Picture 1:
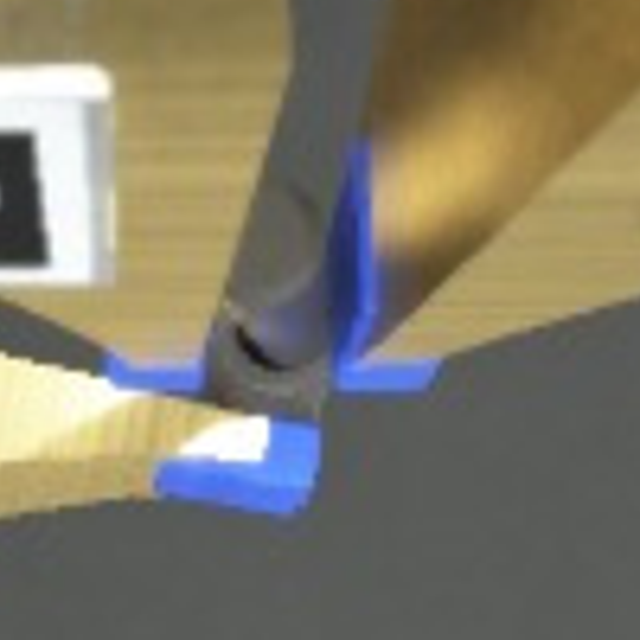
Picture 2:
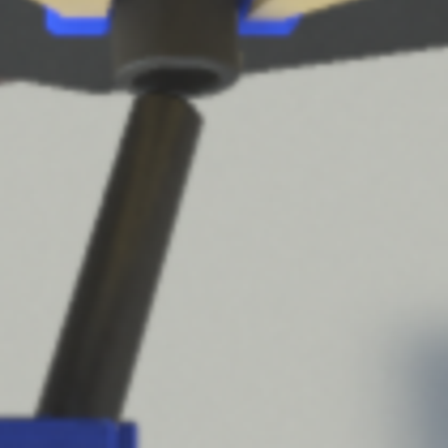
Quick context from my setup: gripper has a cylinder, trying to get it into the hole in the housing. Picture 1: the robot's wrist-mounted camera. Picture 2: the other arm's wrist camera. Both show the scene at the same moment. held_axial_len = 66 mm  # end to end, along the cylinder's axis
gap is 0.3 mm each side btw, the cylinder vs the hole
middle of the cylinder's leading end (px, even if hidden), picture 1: (296, 329)
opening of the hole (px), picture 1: (279, 328)
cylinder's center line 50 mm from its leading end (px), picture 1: (270, 270)
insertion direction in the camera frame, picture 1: [0.05, 0.25, 0.97]
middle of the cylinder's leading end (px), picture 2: (170, 105)
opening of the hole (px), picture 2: (176, 81)
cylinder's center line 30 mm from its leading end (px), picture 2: (93, 361)
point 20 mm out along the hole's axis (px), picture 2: (181, 258)
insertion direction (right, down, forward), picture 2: [0.02, -0.95, 0.33]
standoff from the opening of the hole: 2.3 mm
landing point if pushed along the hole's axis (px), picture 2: (169, 86)
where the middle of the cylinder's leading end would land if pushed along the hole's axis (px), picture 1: (293, 336)
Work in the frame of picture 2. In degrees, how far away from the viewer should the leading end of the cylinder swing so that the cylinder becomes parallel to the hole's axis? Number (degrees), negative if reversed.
-7.8
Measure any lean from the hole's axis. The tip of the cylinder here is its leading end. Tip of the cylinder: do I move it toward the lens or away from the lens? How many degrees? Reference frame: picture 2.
Toward the lens, 7.8°
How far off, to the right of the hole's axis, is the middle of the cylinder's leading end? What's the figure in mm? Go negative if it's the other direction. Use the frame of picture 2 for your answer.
-0.8
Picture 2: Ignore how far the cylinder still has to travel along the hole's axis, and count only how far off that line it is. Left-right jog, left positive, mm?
-0.8 mm
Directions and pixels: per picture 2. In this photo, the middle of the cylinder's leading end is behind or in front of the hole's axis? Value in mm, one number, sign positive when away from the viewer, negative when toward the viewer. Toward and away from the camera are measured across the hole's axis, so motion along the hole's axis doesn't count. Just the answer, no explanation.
1.6
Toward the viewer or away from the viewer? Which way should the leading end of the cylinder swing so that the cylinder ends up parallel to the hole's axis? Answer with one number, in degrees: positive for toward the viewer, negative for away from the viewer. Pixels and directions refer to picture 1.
17.7
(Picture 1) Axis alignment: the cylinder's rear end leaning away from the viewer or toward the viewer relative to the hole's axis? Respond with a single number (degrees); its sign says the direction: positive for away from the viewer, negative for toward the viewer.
-17.7
